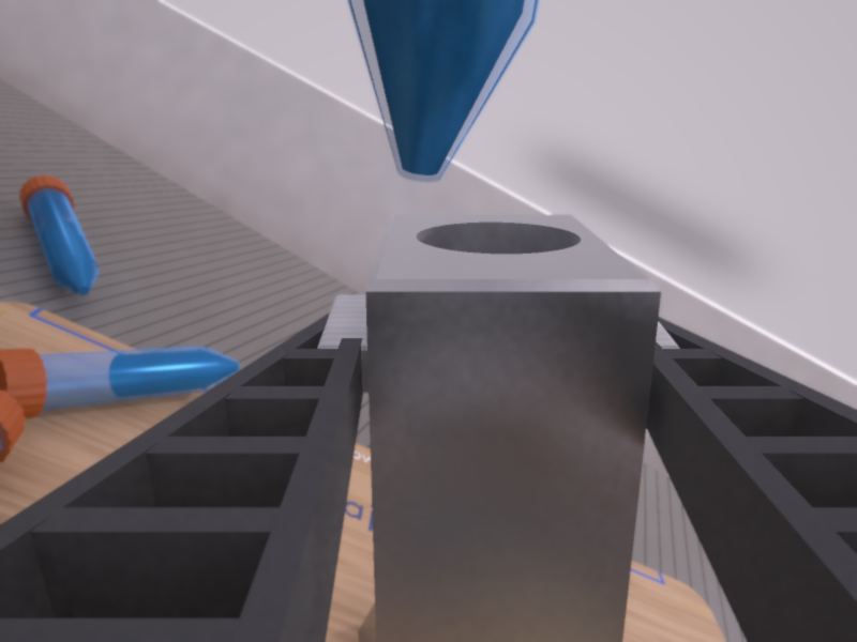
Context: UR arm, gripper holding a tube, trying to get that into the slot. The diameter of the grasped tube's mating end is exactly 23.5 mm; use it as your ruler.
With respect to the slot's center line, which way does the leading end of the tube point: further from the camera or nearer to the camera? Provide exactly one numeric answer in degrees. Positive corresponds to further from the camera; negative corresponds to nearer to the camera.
9
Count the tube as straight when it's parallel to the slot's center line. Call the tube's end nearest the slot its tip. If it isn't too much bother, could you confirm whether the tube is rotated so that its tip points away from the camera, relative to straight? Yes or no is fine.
Yes
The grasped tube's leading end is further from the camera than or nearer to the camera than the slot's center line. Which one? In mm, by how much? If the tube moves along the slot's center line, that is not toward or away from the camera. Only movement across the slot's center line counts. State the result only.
nearer, 6.5 mm
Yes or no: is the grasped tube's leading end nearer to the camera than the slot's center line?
yes
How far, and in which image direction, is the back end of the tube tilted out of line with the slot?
8° to the right
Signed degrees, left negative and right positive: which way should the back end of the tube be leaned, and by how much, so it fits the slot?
-8°
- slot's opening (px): (497, 236)
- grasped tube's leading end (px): (419, 175)
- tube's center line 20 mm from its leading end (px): (439, 18)
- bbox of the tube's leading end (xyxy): [398, 169, 440, 182]
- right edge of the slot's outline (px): (579, 237)
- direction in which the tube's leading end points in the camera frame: [-0.13, 0.88, 0.45]
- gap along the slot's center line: 9.6 mm
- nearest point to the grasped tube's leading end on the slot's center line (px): (499, 171)
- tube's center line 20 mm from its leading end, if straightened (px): (418, 17)
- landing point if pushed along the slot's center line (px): (419, 244)
